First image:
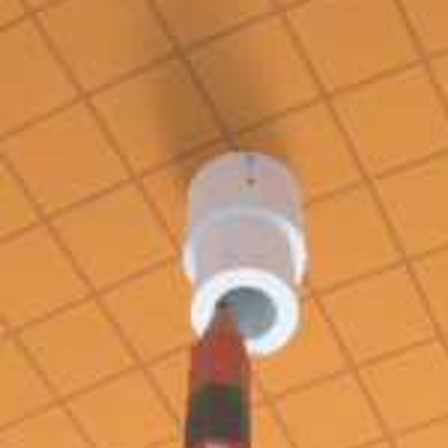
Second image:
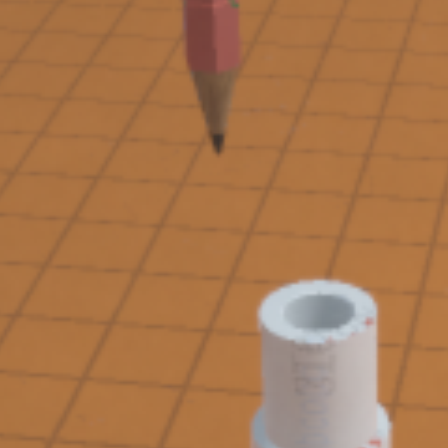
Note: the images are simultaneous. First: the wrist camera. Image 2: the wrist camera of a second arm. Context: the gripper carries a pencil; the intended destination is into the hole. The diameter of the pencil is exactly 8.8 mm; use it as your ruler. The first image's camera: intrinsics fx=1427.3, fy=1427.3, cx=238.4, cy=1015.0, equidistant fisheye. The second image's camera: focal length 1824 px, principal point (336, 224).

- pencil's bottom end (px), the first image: (222, 303)
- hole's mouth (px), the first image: (244, 314)
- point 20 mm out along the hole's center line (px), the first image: (244, 374)
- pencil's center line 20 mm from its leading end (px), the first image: (220, 371)
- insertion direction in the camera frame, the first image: [0.00, -0.84, 0.54]
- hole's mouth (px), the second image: (318, 310)
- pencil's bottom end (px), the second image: (218, 152)
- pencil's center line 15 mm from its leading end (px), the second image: (213, 61)
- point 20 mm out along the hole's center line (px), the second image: (315, 195)
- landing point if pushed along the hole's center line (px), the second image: (225, 290)
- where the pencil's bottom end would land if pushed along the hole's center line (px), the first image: (224, 234)
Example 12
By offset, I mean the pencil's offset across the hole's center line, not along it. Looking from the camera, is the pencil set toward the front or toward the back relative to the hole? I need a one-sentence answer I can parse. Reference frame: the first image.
It is set toward the front.
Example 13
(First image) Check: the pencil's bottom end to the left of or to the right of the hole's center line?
left
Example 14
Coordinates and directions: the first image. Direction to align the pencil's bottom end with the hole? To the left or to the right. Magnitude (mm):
3 mm right
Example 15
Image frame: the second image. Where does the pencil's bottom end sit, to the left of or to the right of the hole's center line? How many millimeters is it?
14 mm left
